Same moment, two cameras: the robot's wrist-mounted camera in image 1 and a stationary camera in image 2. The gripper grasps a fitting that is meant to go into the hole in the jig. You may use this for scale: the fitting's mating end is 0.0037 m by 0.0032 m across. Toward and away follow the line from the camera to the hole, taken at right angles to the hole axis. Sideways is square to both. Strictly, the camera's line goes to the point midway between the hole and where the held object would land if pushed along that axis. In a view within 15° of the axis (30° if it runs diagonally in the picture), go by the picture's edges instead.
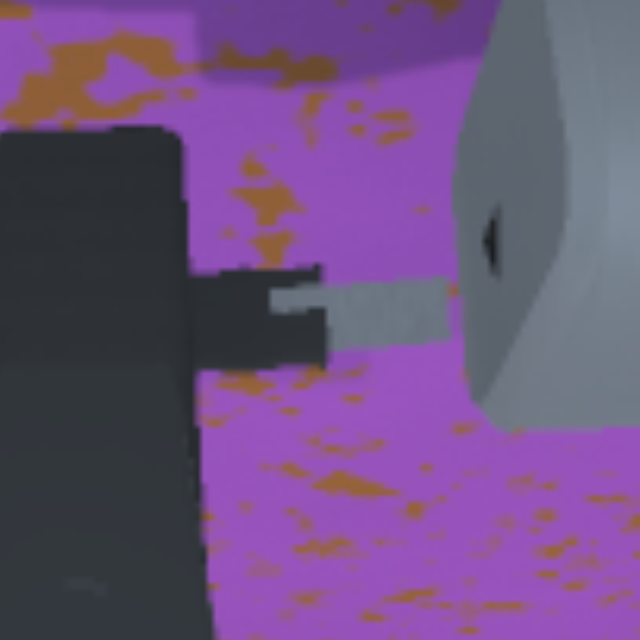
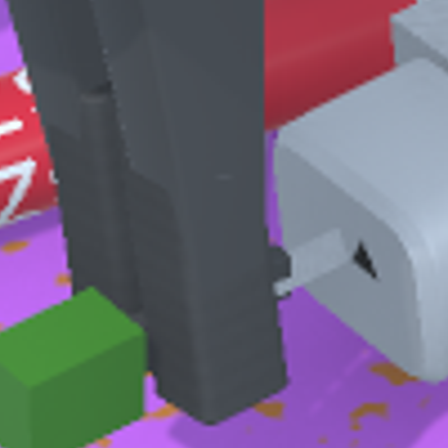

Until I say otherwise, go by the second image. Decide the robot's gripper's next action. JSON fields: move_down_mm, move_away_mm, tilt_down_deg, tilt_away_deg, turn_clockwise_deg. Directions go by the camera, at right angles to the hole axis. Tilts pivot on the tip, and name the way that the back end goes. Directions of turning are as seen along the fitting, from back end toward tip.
{"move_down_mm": 2.8, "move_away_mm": 3.1, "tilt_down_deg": 2, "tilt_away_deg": 5, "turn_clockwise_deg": -4}
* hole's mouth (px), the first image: (492,240)
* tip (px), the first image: (445,307)
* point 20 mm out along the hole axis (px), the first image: (136,230)
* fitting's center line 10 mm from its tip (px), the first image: (263,319)
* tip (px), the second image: (338,243)
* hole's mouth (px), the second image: (364,260)
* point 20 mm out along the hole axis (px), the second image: (194,351)
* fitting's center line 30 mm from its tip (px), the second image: (82,369)
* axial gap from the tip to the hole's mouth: 3 mm
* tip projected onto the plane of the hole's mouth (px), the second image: (362,230)
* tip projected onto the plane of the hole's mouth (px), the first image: (497,306)
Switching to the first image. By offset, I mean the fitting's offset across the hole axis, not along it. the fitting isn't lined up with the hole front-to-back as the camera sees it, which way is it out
forward, toward the camera
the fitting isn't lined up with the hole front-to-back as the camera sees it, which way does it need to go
back, away from the camera
